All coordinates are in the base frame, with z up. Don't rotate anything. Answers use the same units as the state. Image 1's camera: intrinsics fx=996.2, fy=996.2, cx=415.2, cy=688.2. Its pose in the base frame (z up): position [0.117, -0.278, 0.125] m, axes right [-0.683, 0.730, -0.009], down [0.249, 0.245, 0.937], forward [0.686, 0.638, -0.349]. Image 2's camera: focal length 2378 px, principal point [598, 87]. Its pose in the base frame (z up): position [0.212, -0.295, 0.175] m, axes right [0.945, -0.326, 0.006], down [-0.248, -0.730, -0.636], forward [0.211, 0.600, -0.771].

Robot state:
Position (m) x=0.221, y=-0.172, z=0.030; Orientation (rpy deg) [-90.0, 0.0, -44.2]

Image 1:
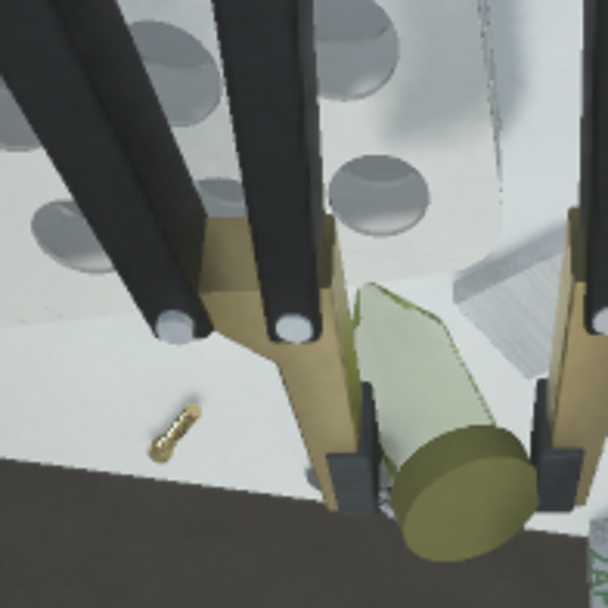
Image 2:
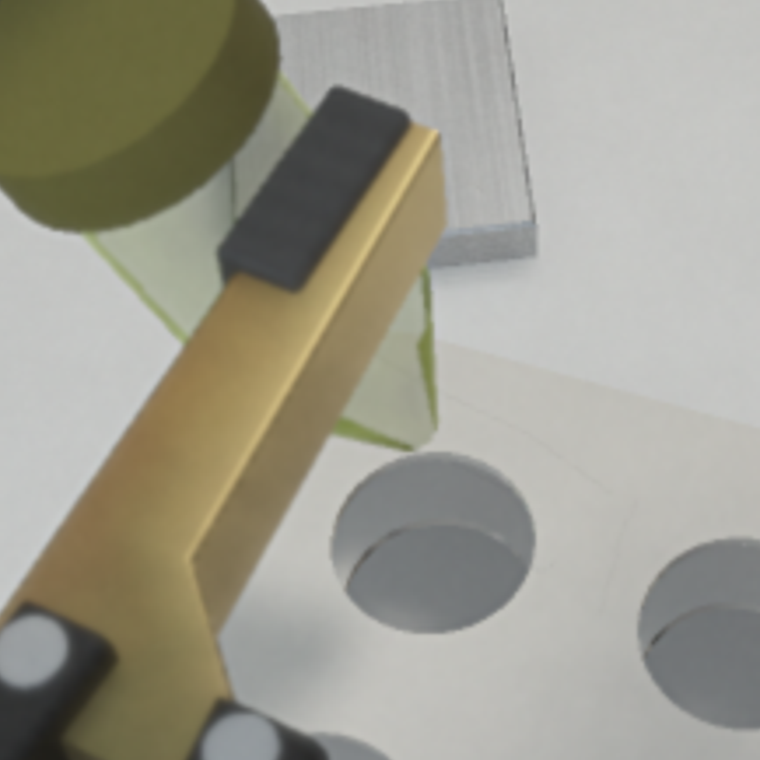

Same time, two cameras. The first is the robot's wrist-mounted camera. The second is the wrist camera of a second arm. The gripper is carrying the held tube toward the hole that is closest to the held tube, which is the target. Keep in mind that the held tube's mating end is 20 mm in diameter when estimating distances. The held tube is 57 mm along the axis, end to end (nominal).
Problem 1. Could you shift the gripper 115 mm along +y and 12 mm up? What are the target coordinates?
x=0.221, y=-0.057, z=0.042

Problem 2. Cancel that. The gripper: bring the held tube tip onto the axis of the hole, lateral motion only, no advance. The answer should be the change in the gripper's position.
x=0.001, y=0.003, z=0.000
